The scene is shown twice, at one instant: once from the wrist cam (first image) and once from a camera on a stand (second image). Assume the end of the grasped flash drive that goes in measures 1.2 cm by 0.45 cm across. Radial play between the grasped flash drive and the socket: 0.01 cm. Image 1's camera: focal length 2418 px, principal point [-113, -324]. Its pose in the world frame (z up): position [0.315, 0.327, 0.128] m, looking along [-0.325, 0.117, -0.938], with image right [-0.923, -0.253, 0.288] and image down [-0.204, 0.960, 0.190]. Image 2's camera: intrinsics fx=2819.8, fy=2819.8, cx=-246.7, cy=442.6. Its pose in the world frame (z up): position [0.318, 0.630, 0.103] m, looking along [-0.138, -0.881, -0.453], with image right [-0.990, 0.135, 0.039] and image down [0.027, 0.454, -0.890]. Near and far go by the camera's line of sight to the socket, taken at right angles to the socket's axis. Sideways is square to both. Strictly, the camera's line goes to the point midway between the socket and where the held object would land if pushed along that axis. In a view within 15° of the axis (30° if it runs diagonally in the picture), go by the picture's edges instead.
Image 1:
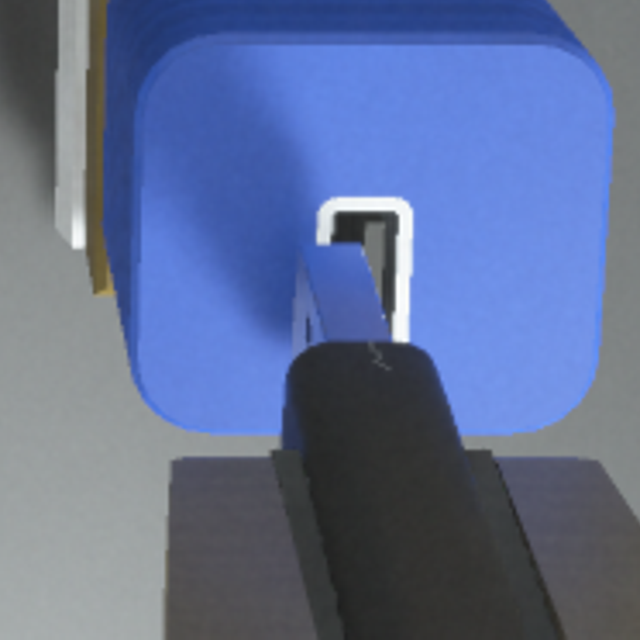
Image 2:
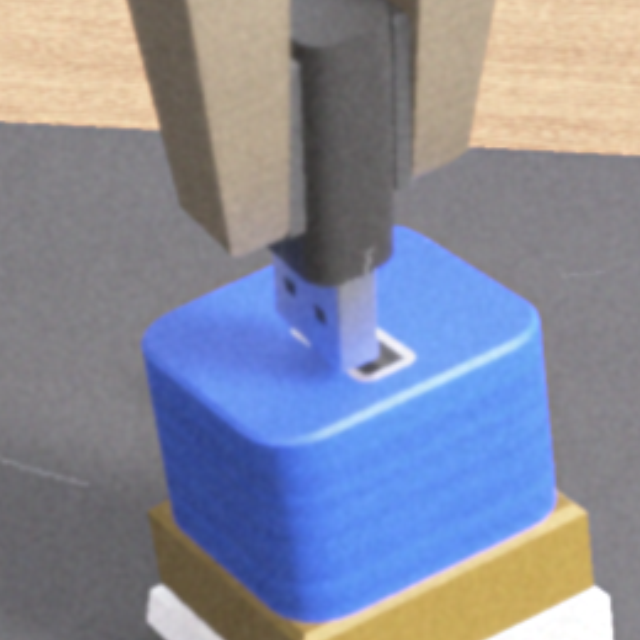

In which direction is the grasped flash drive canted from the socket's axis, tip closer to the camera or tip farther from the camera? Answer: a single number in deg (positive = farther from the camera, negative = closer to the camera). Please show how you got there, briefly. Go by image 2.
Tip at [325, 335]
30 mm back along its center line: [317, 94]
If it were straight, that would be at [288, 74]
The difference has a component of 21.3 px closer to the camera
At about 4.97 px/mm, that's 21.3 / 4.97 = 4.3 mm
Its tail end leans asin(4.3 / 30) = 8° that way, so its tip points farther from the camera
=> +8
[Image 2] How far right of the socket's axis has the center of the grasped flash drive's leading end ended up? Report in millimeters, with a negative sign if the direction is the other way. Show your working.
Tip at [325, 335], socket at [352, 343]
Gap along the axis ≈ 2.7 mm
Pushed straight in, it lands at [328, 357]
Its miss has a component of 25.0 px left
Scale that way ≈ 10.03 px/mm
Offset = 25.0 / 10.03 = 2.5 mm
=> -2.5
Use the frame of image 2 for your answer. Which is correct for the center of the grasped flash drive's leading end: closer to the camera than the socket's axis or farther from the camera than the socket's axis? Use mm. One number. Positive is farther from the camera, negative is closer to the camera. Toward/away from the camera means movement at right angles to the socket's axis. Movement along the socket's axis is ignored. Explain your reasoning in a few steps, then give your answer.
Image 2: tip at [325, 335], socket at [352, 343]
Image 1: tip at [325, 314], socket at [362, 291]
Let g be the gap along the axis, d the offset away from image 2's camera, and s the offset to the right in image 2
s ≈ -2.5 mm
In image 2 it looks 1.2 mm out along the axis: 0.84 g + 0.55 d = 1.2
In image 1 it looks 0.5 mm out along the axis: 0.46 g - 0.53 d + 0.71 s = 0.5
Solving: g = 2.7 mm, d = -1.9 mm
=> -1.9
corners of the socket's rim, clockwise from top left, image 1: [331, 210], [399, 210], [392, 371], [325, 370]
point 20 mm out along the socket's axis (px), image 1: [422, 432]
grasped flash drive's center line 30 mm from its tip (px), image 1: [410, 622]
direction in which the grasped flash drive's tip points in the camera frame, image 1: [0.00, -0.36, 0.93]
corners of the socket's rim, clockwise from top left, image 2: [299, 328], [338, 310], [406, 358], [366, 377]
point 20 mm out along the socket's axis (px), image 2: [329, 174]
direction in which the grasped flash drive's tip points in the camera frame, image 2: [0.16, 0.73, 0.67]
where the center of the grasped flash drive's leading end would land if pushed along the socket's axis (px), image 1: [318, 297]
